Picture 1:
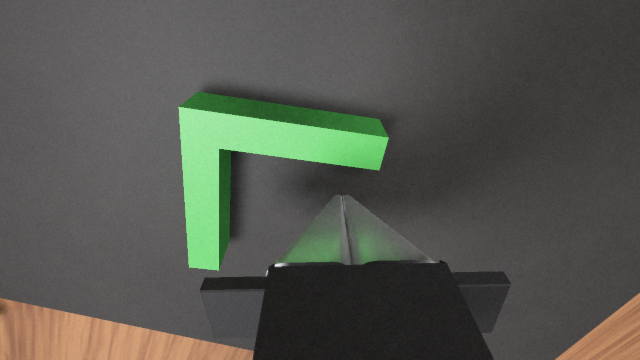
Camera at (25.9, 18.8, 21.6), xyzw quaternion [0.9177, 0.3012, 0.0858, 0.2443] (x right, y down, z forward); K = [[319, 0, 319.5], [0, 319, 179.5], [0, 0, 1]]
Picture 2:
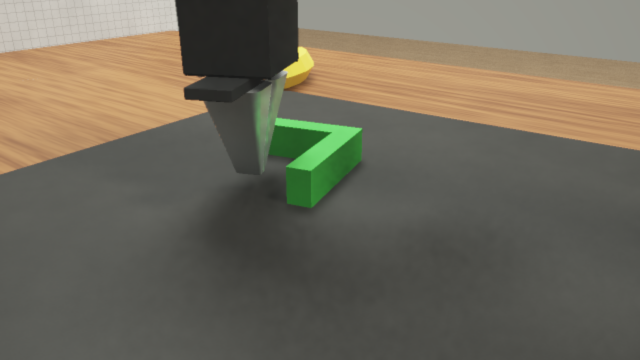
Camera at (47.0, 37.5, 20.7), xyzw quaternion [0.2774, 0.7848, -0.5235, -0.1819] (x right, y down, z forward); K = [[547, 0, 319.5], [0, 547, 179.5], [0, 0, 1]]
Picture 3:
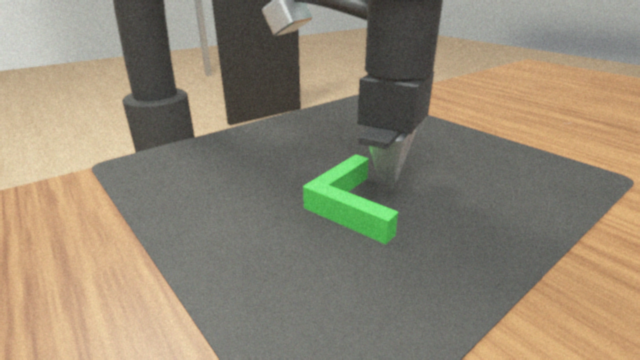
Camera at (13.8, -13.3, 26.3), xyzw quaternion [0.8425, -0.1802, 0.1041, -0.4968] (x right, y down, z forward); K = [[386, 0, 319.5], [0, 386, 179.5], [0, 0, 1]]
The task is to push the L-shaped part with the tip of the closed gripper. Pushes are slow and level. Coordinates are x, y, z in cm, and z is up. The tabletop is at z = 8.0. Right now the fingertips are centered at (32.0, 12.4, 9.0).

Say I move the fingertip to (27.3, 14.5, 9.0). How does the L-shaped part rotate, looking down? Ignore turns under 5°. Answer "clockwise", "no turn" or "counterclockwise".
counterclockwise

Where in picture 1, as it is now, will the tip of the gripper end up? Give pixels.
(282, 116)

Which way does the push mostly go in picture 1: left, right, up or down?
up

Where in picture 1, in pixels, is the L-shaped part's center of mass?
(249, 164)

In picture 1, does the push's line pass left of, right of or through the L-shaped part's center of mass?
Right of it

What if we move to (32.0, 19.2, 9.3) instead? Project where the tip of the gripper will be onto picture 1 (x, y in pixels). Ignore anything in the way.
(449, 95)

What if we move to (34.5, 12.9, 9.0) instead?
(386, 223)
